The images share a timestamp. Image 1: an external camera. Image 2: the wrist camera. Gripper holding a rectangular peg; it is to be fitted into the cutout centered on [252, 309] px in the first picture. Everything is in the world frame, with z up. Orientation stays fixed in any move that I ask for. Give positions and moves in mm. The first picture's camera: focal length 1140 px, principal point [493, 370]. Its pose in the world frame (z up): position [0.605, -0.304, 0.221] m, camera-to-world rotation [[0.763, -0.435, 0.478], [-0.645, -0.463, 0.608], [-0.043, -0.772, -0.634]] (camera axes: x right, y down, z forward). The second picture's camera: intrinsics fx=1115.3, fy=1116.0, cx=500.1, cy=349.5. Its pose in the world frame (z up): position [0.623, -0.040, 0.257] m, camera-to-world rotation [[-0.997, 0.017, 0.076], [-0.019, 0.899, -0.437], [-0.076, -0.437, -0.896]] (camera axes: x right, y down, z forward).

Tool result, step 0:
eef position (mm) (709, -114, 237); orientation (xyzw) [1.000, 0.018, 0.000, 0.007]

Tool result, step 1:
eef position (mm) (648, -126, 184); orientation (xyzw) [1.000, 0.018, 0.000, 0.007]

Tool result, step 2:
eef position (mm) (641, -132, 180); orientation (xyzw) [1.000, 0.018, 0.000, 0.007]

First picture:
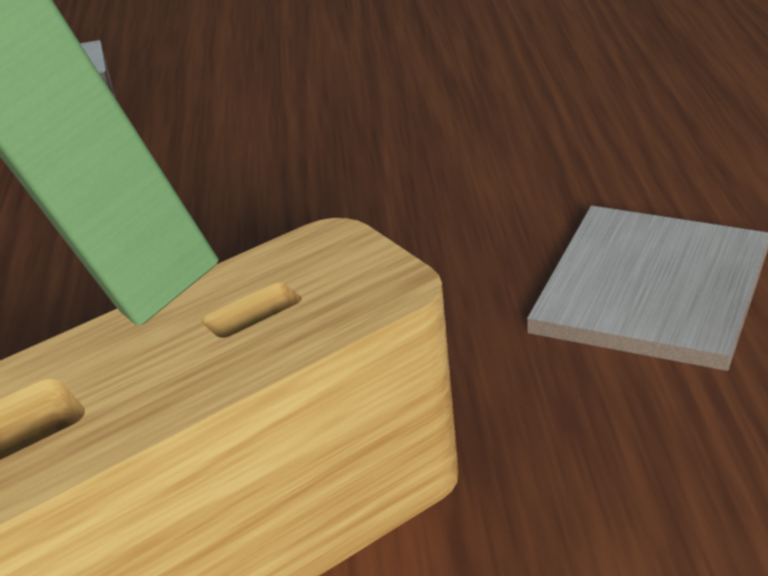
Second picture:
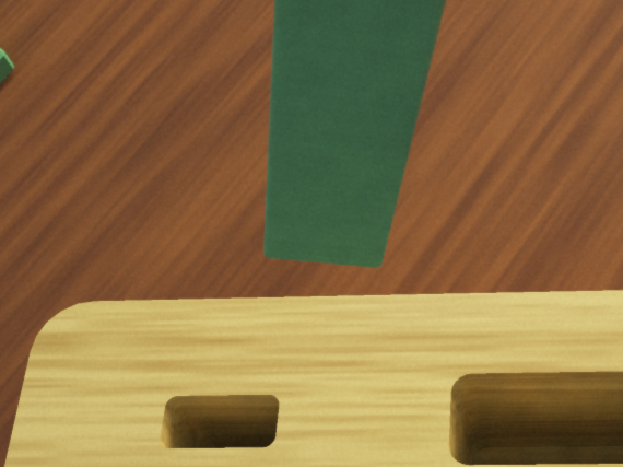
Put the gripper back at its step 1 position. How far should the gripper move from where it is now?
(7, 6, 4)
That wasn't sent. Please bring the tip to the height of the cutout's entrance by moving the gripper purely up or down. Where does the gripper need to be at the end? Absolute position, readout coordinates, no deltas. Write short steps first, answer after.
Now at (641, -132, 180)
Move by (0, 0, -27)
x: 641 + 0 = 641
y: -132 + 0 = -132
z: 180 - 27 = 153
=> (641, -132, 153)
